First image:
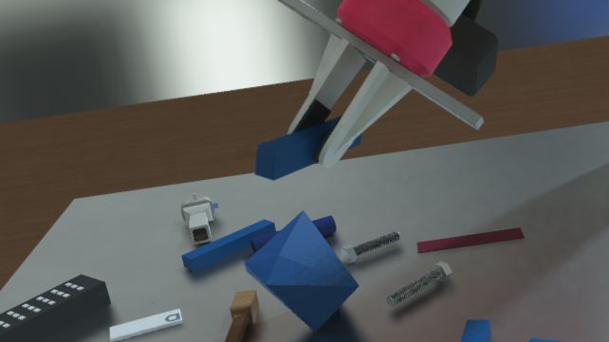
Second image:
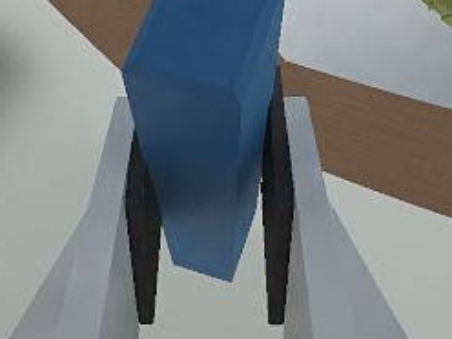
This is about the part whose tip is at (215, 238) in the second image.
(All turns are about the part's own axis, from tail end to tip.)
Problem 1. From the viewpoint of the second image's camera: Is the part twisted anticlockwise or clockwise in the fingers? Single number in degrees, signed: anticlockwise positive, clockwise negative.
-18
